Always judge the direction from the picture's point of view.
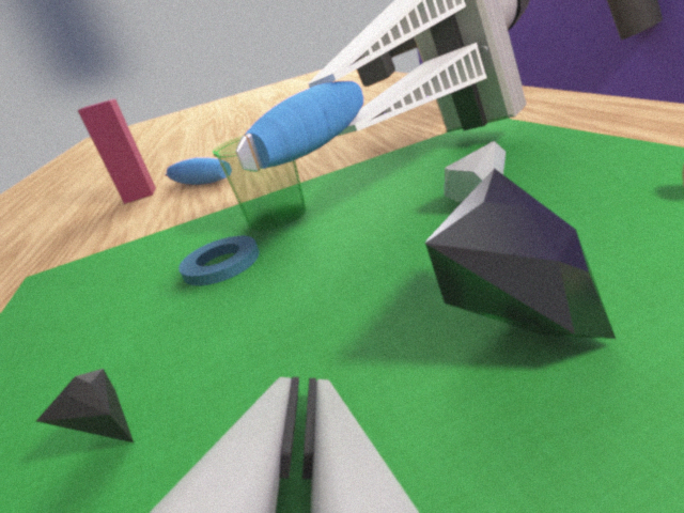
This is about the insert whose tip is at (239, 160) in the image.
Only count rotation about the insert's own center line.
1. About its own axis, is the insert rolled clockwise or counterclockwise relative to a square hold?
clockwise
